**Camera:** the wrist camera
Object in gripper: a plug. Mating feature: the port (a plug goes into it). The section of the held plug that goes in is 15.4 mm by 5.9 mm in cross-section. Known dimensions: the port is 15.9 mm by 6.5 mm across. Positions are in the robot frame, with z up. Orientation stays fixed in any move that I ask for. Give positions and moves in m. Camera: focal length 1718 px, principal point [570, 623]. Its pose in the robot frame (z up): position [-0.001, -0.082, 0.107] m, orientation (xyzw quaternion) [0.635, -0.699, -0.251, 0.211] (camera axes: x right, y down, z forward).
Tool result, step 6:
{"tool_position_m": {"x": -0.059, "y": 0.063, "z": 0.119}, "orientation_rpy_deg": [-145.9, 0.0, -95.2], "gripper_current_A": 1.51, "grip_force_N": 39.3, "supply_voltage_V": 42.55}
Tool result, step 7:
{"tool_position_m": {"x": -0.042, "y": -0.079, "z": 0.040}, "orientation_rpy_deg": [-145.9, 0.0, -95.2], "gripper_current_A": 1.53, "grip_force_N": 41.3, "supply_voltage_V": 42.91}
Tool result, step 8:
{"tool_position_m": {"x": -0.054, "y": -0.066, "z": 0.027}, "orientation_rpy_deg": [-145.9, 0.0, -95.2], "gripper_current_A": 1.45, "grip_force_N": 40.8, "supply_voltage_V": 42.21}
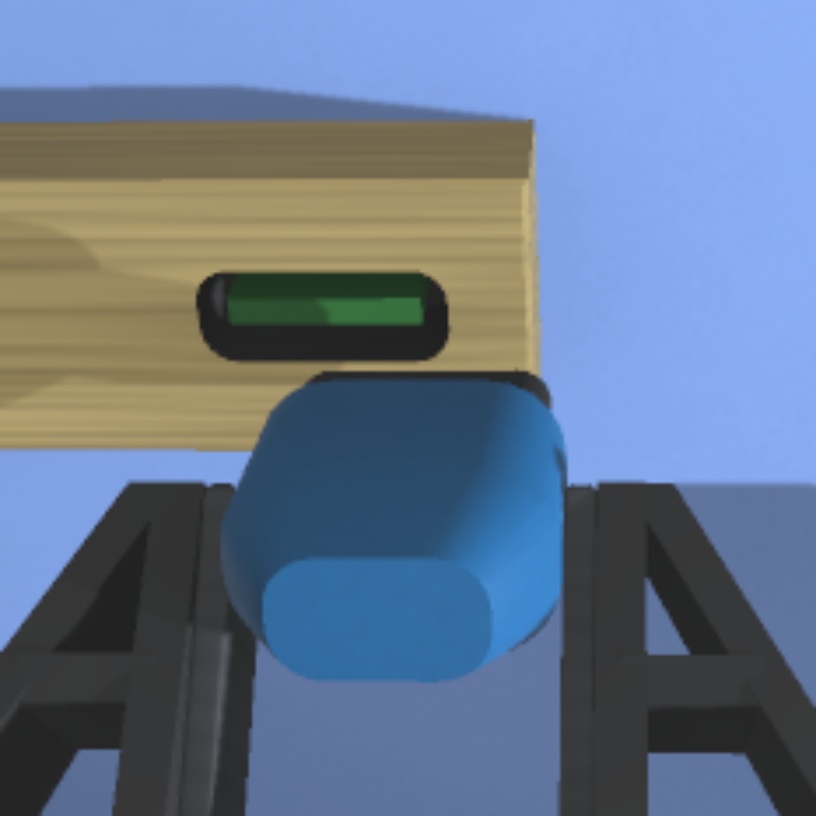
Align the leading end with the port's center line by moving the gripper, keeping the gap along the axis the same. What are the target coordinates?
{"x": -0.050, "y": -0.059, "z": 0.027}
